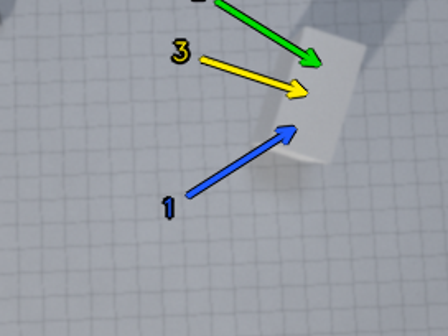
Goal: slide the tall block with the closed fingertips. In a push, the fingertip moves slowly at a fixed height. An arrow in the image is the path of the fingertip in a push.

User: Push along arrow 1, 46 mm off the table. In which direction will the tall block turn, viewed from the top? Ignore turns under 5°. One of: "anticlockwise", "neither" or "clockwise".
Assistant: anticlockwise
